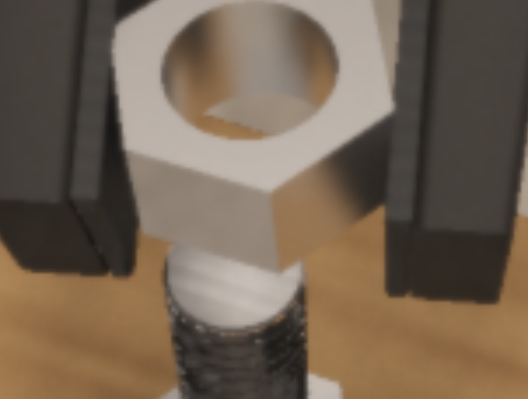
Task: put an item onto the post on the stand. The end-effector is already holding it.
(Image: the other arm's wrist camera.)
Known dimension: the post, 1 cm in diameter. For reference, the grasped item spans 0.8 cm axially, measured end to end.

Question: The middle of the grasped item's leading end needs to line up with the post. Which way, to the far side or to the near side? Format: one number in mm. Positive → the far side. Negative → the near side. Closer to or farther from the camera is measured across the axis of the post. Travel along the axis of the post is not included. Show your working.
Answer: Lower end at x=260, y=159, post at x=233, y=269
Gap along the axis ≈ 9.6 mm
Pushed straight on, it lands at x=265, y=243
Its miss has a component of 24.1 px to the far side
Scale that way ≈ 12.55 px/mm
Offset = 24.1 / 12.55 = 1.9 mm
Answer: -1.9
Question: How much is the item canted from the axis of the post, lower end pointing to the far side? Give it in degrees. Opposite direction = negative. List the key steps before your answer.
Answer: Lower end at x=260, y=159
10 mm back along its center line: x=247, y=51
If it were straight, that would be at x=255, y=58
The difference has a component of 7.2 px to the far side
At about 13.74 px/mm, that's 7.2 / 13.74 = 0.5 mm
Its back end leans asin(0.5 / 10) = 3° that way, so its lower end points to the near side
Answer: -3
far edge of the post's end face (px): x=230, y=210
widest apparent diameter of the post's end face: 141 px
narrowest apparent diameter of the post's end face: 120 px
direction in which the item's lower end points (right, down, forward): [0.05, 0.44, 0.90]
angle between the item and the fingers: 69°
